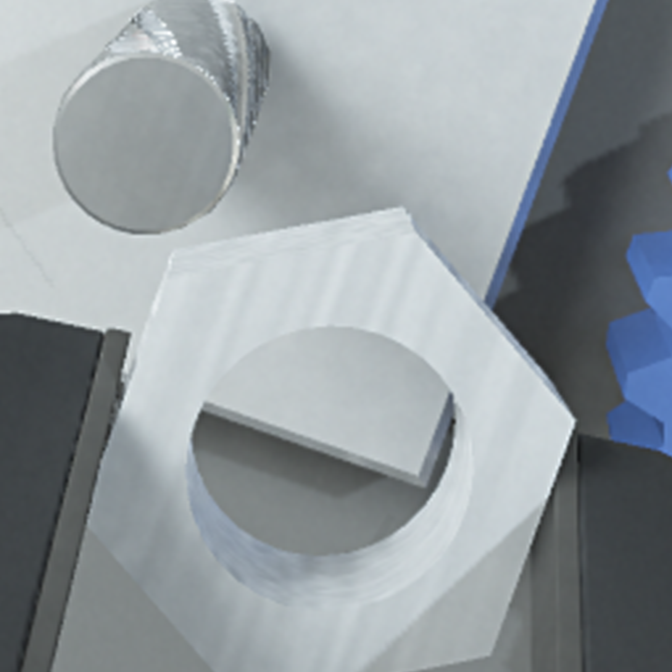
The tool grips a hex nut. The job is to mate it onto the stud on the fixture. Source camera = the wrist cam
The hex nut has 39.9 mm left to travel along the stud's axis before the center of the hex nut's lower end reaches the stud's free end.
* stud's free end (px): [145, 144]
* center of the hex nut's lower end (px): [323, 424]
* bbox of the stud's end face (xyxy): [52, 52, 238, 235]
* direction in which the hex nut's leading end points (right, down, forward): [-0.11, -0.02, 0.99]
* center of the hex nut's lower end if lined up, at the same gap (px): [69, 270]
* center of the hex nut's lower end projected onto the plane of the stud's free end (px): [340, 263]

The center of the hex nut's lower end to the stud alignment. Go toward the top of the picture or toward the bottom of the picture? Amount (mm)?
up, 7.6 mm

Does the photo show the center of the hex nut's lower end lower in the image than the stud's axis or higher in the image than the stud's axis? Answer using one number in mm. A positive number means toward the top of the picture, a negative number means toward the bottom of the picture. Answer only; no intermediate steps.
-7.6

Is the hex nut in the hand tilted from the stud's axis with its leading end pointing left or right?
left
